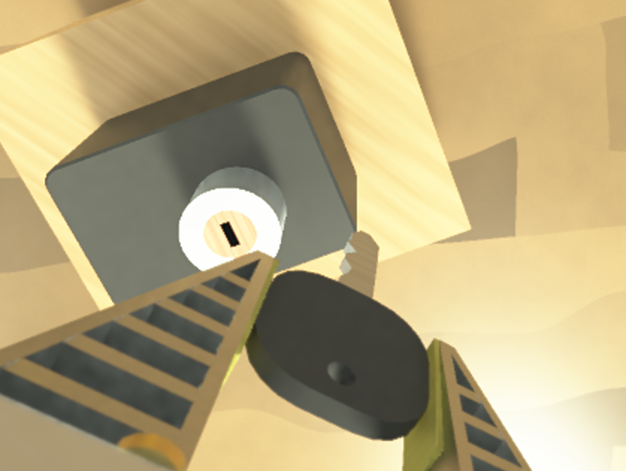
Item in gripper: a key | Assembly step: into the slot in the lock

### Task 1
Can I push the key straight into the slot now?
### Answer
Not yet. Tilt the key's rear end 6° to the right, pivoting on its leading end. Twist it 41° clockwise, as seen from its rear end. Shift the key 26.9 mm to the left and 19.3 mm further from the camera. Then slide it straight in.
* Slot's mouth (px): [230, 234]
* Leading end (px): [363, 237]
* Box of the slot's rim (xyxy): [219, 220, 240, 247]
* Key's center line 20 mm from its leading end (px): [352, 291]
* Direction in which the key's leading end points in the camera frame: [0.01, -0.28, 0.96]
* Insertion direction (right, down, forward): [-0.08, -0.31, 0.95]
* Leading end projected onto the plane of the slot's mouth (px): [361, 179]
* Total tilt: 6°
